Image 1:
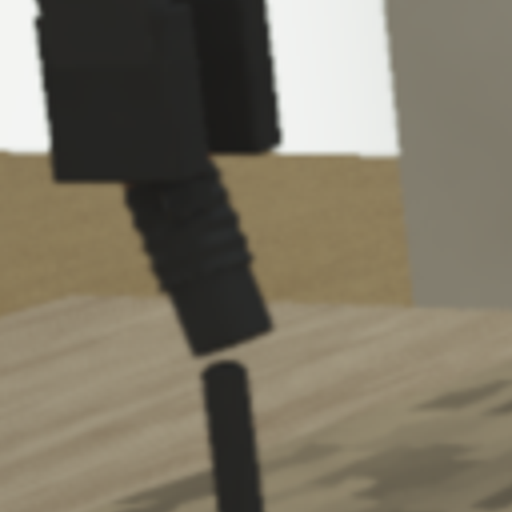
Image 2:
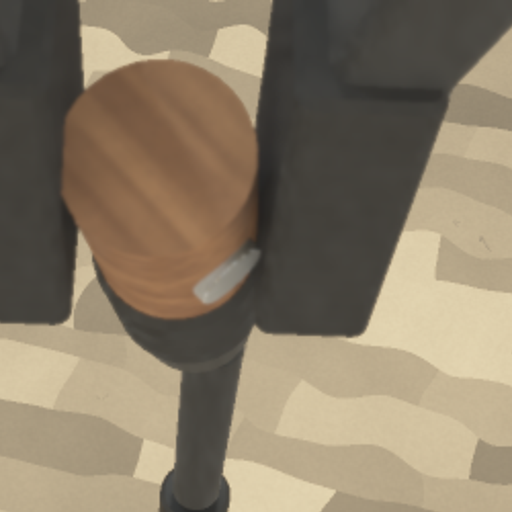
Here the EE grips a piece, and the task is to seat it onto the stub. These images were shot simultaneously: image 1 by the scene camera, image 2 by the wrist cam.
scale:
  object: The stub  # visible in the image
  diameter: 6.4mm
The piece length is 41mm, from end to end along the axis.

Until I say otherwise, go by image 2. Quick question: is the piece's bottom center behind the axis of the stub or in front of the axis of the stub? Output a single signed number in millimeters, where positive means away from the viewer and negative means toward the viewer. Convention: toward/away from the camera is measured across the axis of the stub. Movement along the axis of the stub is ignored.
1
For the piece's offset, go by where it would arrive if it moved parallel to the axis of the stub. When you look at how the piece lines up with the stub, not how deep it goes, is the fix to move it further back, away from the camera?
No
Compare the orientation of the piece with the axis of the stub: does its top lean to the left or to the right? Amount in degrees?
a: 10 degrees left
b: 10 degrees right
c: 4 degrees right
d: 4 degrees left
d
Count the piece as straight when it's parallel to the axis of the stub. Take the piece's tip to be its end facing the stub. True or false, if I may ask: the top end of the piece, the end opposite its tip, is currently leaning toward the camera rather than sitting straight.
True
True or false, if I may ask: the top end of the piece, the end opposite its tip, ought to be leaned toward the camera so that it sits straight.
False
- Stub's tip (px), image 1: (223, 363)
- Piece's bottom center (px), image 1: (234, 344)
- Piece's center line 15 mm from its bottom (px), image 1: (194, 243)
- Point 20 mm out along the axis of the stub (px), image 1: (205, 220)
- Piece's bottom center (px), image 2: (195, 315)
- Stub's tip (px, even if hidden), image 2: (215, 335)
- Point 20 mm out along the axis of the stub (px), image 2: (231, 208)
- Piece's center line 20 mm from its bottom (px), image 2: (180, 257)
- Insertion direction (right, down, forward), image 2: [-0.02, 0.40, 0.92]
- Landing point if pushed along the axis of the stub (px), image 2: (194, 326)
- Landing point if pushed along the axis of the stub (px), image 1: (236, 359)
